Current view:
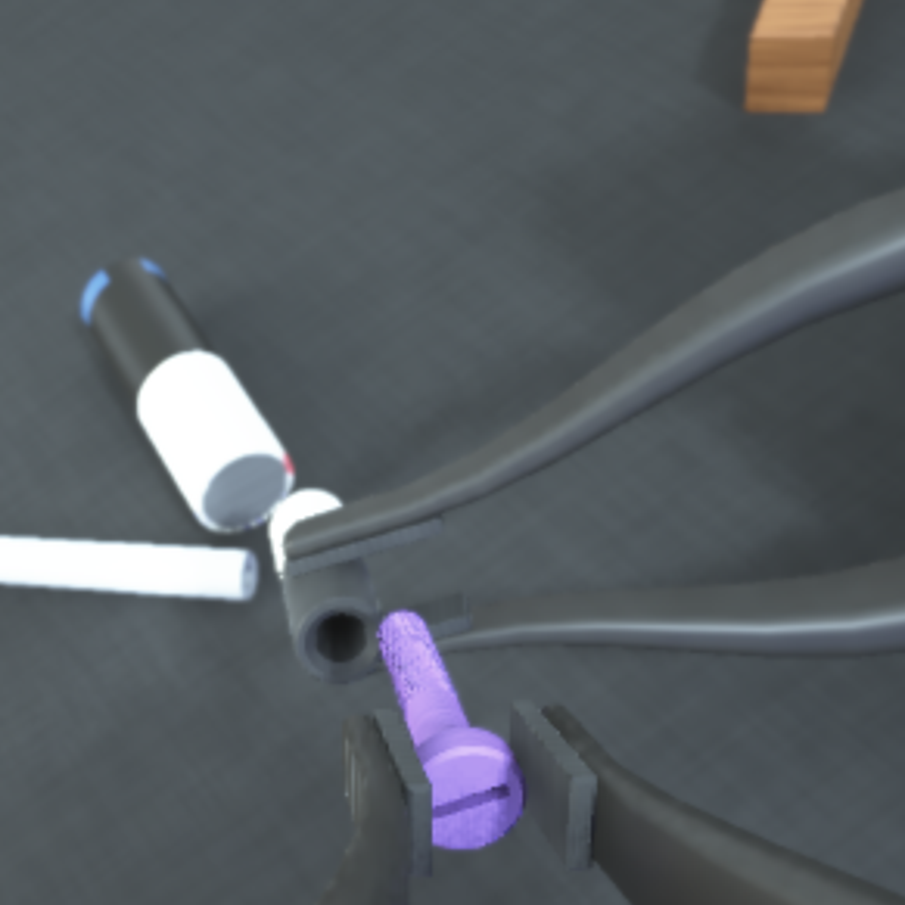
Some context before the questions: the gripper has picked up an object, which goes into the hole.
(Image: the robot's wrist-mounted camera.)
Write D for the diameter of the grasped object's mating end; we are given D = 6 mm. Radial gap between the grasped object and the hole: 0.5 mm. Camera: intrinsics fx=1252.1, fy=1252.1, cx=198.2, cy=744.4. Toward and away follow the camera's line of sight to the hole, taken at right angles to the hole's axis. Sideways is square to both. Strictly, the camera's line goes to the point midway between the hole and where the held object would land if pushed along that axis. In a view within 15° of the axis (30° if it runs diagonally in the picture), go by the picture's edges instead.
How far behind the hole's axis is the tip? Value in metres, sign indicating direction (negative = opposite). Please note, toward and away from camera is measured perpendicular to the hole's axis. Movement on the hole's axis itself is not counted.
-0.0030
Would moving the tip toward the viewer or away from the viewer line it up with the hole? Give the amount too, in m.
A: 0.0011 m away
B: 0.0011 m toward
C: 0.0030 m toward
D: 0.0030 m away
D
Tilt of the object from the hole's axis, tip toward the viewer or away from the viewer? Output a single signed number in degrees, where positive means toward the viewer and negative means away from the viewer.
0
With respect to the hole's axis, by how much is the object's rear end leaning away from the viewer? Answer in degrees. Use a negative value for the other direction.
0
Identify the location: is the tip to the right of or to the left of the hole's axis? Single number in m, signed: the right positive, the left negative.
0.0074
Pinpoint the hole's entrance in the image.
(342, 642)
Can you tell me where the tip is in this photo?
(401, 633)
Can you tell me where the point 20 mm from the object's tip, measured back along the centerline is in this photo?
(430, 705)
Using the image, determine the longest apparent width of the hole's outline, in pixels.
54
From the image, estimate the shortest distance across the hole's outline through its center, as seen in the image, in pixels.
49
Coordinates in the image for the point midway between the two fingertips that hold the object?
(451, 744)
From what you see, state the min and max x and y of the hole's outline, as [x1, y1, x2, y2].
[315, 617, 369, 666]
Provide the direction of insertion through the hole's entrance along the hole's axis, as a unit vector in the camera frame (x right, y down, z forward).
[-0.01, -0.47, 0.88]
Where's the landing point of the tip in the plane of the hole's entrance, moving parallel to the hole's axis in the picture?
(390, 603)
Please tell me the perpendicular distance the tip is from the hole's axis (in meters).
0.0080
